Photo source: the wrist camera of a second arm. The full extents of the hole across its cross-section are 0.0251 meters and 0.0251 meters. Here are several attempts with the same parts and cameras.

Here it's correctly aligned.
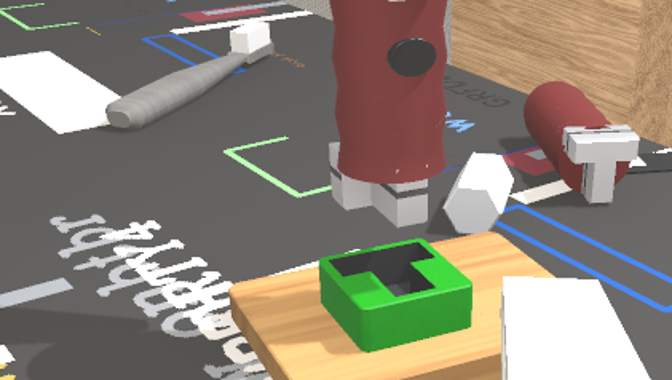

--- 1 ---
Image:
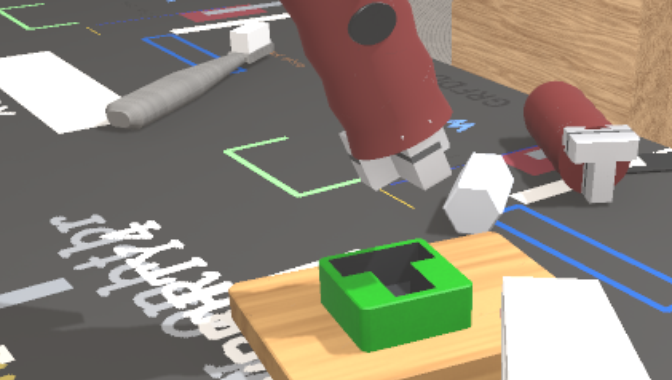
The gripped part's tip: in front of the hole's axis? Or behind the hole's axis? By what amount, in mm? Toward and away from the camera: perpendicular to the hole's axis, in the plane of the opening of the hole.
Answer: 3.7 mm behind
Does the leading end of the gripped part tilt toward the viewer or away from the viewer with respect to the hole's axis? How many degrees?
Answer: 2.2 deg away
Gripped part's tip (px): (419, 172)
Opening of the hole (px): (394, 270)
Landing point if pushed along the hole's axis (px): (419, 264)
